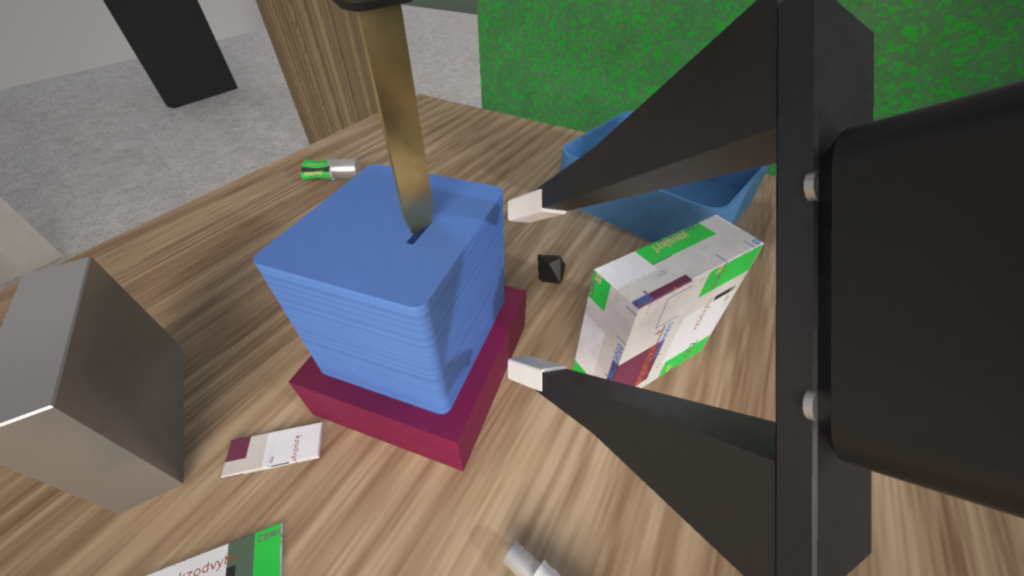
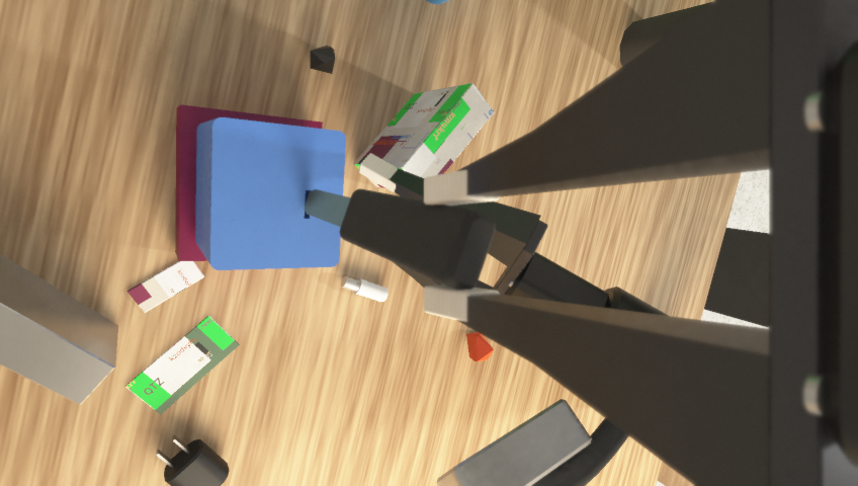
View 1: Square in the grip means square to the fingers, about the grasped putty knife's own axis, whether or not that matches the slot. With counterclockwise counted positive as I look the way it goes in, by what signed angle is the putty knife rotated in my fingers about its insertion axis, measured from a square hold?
-17°
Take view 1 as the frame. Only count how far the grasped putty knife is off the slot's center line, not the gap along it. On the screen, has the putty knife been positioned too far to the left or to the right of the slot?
It has been positioned too far to the right.
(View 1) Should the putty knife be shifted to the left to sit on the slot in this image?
Yes
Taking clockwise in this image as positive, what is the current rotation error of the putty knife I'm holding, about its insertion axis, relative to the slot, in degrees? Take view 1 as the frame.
+17°
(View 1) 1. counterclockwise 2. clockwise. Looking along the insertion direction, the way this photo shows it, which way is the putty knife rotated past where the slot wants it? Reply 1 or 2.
2
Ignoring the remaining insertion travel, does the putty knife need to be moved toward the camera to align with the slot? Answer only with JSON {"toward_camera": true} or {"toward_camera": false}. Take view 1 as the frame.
{"toward_camera": true}
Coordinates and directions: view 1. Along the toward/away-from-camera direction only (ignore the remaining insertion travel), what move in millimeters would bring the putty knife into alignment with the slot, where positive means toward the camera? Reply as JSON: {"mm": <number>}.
{"mm": 1.9}
